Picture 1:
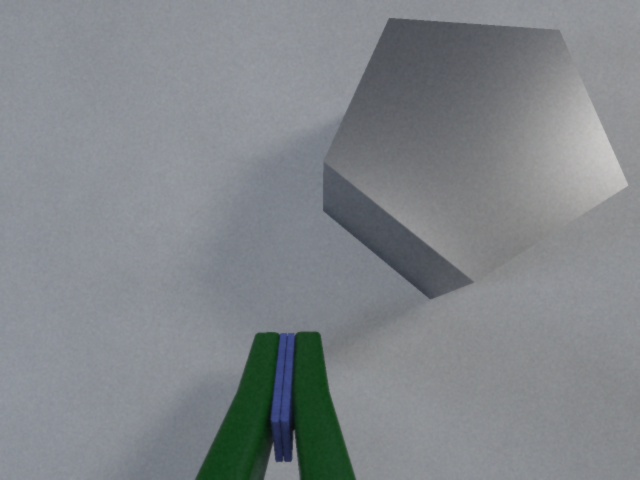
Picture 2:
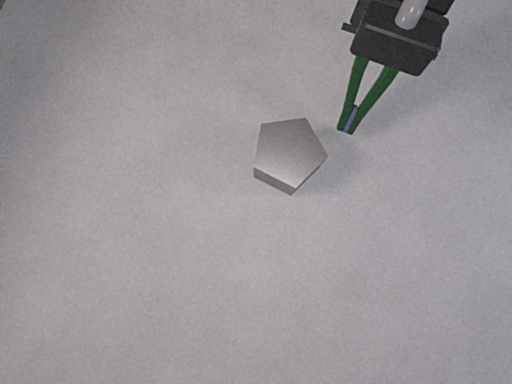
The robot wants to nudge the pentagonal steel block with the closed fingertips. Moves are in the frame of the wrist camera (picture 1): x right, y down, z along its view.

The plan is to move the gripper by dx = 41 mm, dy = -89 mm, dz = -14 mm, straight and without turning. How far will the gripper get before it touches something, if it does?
About 38 mm

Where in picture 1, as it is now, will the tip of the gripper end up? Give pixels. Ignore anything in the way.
(437, 34)
